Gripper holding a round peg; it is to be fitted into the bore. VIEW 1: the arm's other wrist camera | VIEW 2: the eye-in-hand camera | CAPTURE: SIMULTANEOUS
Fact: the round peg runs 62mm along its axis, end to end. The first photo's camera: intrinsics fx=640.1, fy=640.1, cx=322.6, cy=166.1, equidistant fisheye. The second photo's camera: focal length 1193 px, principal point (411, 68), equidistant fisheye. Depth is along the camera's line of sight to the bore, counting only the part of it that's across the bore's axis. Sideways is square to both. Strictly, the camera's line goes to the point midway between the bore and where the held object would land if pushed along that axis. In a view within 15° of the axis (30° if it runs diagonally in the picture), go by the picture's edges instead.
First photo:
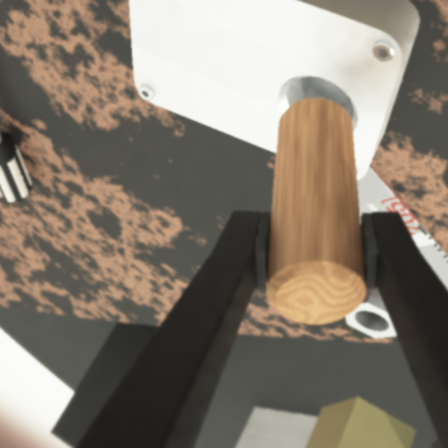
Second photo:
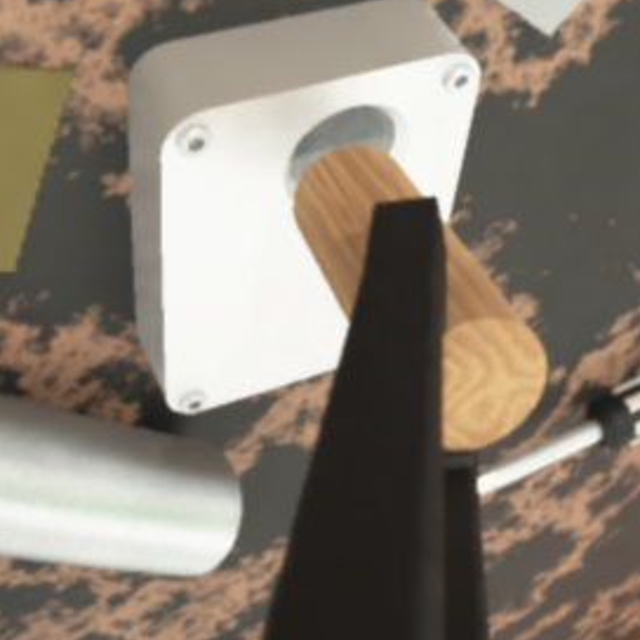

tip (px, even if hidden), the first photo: (315, 124)
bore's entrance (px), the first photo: (317, 109)
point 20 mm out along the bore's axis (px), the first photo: (291, 154)
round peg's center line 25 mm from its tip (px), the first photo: (315, 183)
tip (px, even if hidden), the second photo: (348, 196)
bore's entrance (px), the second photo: (347, 158)
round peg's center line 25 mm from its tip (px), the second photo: (391, 263)
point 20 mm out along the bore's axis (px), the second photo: (397, 233)
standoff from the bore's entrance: 11 mm
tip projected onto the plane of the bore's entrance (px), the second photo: (321, 154)
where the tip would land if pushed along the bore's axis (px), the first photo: (329, 99)

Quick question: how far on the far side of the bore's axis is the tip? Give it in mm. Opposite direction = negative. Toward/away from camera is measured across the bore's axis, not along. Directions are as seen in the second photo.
-5

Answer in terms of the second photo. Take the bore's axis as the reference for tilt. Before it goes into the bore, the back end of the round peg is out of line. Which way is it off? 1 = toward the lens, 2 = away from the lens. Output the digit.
1

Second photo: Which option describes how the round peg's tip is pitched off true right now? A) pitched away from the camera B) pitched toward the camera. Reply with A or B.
A
